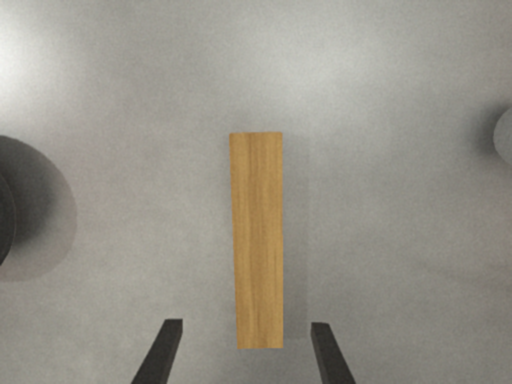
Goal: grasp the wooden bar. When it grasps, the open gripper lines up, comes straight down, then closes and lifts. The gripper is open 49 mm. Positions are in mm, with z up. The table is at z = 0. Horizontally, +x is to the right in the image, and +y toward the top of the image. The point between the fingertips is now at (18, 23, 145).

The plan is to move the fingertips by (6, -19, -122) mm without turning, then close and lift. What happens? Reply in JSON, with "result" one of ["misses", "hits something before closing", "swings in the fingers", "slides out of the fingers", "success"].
{"result": "misses"}

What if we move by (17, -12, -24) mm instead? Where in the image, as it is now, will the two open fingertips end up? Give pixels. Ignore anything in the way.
(232, 316) and (338, 318)
